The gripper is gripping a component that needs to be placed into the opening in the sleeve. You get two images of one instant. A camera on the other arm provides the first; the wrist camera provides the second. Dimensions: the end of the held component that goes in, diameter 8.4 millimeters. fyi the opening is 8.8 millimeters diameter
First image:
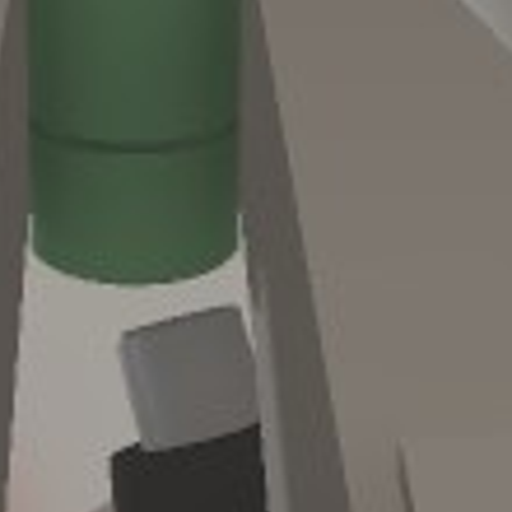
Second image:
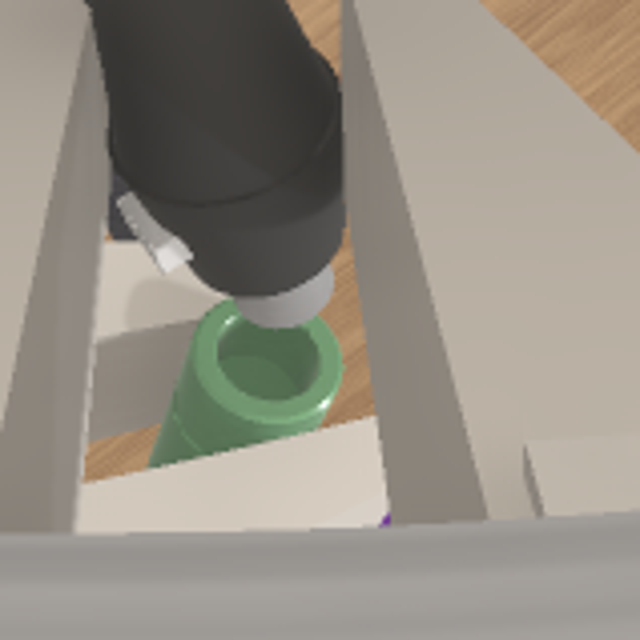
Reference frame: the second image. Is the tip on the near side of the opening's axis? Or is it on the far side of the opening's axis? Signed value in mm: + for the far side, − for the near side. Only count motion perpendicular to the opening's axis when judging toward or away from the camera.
2.8
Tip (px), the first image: (175, 320)
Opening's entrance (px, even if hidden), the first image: (135, 246)
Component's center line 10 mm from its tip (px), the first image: (216, 468)
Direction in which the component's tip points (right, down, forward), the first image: [-0.26, -0.94, 0.20]
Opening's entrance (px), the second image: (268, 354)
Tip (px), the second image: (285, 290)
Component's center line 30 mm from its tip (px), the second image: (194, 33)
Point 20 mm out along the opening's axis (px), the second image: (326, 219)
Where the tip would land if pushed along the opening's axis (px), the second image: (270, 326)
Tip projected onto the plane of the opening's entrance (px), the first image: (175, 238)
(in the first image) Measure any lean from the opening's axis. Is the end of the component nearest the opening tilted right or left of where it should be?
left
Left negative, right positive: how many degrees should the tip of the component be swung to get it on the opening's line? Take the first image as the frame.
15°
